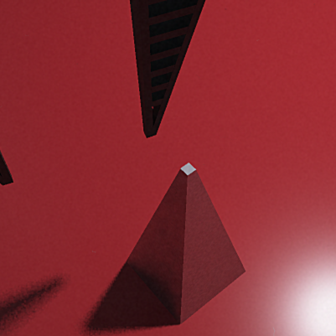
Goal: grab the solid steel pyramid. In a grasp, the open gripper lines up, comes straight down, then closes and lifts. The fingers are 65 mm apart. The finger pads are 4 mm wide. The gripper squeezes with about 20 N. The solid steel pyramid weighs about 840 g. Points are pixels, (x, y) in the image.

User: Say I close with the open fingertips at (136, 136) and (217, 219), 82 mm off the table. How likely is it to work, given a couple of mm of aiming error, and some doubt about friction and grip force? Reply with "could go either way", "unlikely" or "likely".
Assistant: could go either way
